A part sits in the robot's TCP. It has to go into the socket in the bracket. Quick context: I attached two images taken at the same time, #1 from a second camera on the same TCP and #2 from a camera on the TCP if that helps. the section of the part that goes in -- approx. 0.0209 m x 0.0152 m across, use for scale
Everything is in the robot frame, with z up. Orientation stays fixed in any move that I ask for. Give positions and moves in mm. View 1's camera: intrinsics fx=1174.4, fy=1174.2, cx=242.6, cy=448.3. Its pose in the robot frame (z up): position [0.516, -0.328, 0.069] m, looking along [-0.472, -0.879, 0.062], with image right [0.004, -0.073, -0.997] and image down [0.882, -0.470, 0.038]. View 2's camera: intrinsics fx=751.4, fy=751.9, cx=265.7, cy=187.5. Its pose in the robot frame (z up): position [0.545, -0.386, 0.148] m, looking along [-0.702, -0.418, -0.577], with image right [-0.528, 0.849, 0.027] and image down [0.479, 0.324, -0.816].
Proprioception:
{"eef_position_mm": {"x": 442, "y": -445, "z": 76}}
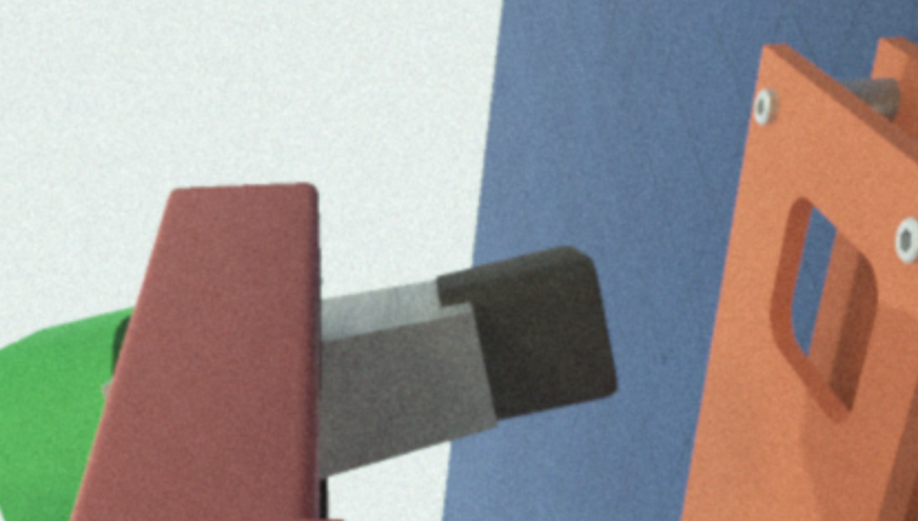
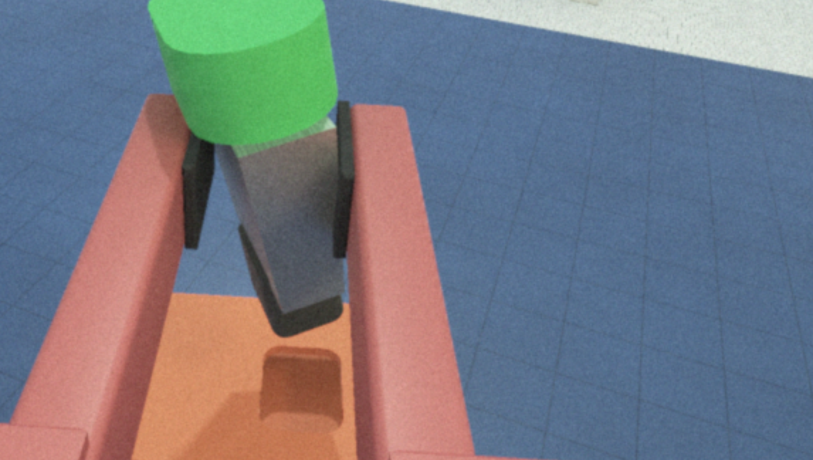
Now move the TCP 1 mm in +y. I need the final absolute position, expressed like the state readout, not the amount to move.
{"x": 442, "y": -444, "z": 76}
